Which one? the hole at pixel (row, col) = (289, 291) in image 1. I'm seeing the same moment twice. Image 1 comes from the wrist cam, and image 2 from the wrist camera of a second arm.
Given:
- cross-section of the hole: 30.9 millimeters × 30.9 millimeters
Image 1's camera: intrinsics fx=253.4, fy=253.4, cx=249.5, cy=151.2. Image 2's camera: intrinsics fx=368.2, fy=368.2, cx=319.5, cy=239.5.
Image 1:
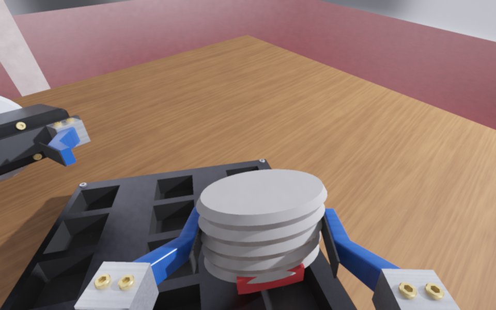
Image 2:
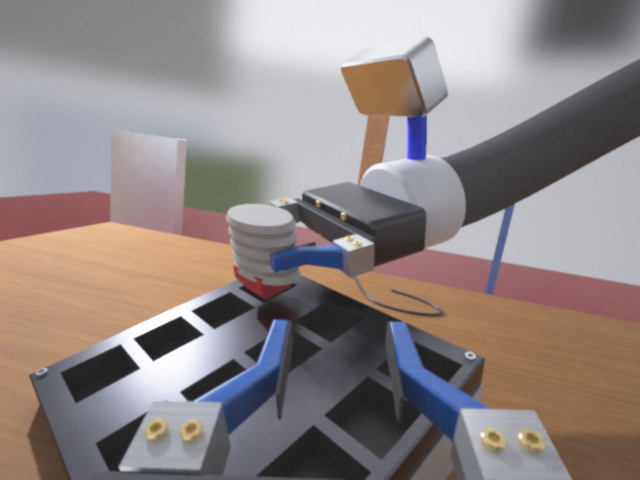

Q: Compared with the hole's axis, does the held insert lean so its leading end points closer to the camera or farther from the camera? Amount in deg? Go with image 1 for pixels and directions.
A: 0°
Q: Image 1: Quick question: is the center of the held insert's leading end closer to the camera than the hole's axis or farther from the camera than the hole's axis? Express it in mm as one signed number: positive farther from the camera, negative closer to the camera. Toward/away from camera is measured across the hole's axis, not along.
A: +3
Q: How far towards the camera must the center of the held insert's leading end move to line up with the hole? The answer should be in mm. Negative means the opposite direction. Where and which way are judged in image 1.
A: +3
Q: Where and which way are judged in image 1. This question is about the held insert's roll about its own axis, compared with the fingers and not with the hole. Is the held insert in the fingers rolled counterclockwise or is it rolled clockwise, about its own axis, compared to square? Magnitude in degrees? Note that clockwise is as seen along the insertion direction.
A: 15° counterclockwise
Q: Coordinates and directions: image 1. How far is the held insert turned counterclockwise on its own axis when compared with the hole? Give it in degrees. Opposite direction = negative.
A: -1
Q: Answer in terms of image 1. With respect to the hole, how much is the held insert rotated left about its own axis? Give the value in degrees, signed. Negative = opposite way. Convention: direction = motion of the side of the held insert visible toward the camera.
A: +1
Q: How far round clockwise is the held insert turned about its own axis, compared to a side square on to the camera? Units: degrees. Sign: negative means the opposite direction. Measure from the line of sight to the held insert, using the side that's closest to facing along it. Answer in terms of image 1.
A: -15
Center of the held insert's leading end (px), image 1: (262, 272)
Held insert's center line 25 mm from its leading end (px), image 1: (263, 237)
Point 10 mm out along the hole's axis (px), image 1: (292, 277)
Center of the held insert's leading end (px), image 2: (268, 288)
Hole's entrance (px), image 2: (267, 286)
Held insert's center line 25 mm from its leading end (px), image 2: (264, 254)
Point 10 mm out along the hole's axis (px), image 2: (266, 274)
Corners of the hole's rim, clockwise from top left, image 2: (237, 288), (271, 272), (297, 285), (263, 303)
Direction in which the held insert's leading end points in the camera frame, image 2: [0.06, 0.92, 0.40]
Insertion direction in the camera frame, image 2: [0.06, 0.92, 0.40]
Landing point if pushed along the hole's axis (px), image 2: (270, 297)
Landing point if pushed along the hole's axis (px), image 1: (262, 281)
